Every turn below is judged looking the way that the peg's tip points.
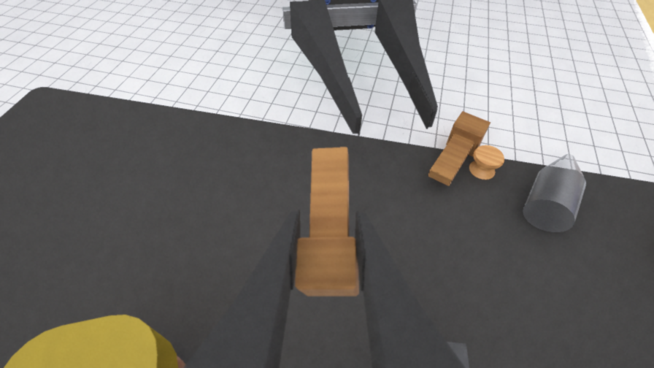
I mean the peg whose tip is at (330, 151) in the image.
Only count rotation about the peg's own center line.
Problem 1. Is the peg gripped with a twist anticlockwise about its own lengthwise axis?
Yes
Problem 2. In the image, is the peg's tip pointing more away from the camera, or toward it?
Away
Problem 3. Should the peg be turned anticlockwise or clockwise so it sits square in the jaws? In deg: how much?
Clockwise, 7.3°
